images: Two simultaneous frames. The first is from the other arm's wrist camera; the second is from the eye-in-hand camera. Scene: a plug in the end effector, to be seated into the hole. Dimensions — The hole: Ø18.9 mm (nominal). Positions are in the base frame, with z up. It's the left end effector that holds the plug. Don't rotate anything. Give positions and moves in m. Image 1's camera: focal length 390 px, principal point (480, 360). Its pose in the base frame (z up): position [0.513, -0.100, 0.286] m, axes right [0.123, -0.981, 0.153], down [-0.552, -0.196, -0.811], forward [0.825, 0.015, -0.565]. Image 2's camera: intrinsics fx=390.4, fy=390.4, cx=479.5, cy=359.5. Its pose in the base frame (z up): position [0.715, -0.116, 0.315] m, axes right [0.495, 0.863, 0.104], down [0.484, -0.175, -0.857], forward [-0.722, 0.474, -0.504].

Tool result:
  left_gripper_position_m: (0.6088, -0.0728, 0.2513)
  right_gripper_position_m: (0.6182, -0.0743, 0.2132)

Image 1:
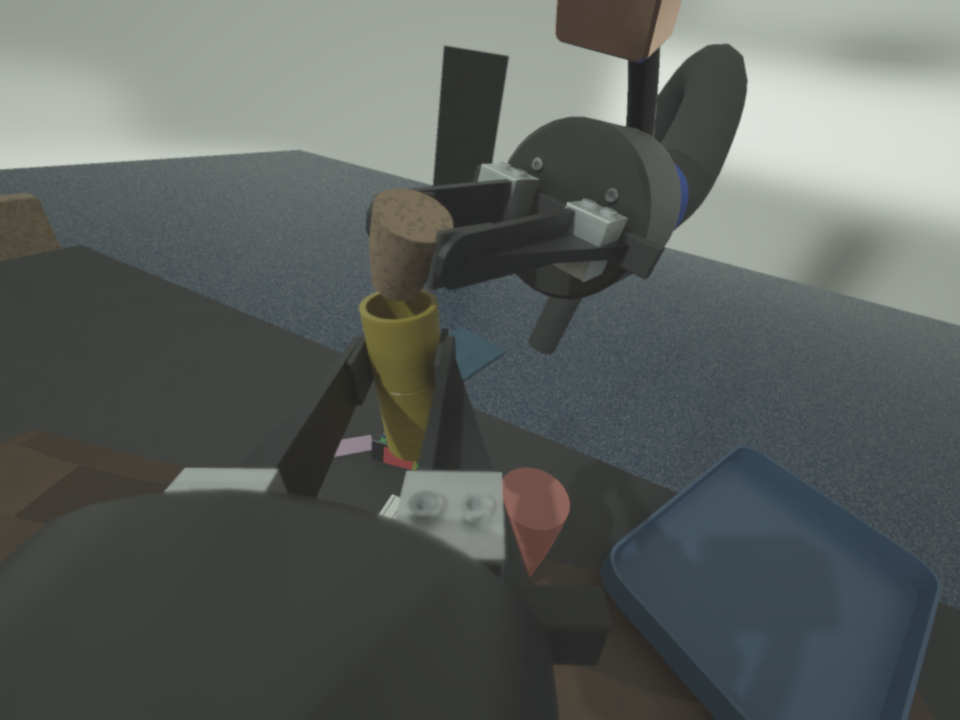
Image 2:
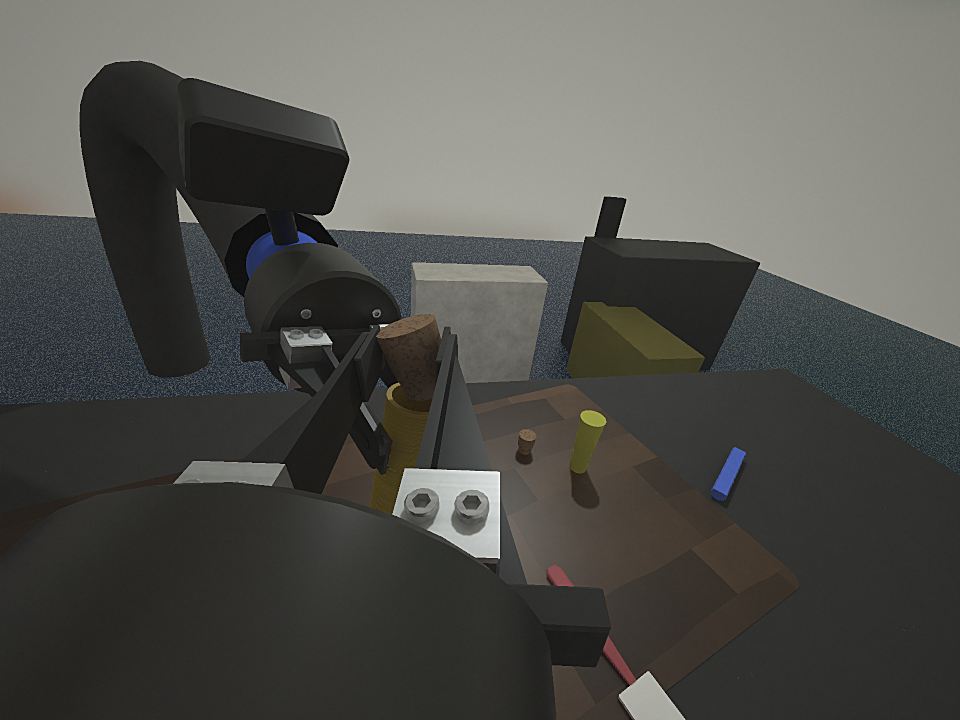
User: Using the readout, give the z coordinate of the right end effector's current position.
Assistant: 0.2132
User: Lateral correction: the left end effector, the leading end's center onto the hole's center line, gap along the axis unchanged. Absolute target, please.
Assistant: (0.6052, -0.0739, 0.2514)
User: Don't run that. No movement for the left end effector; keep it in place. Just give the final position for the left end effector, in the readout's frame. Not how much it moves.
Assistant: (0.6088, -0.0728, 0.2513)
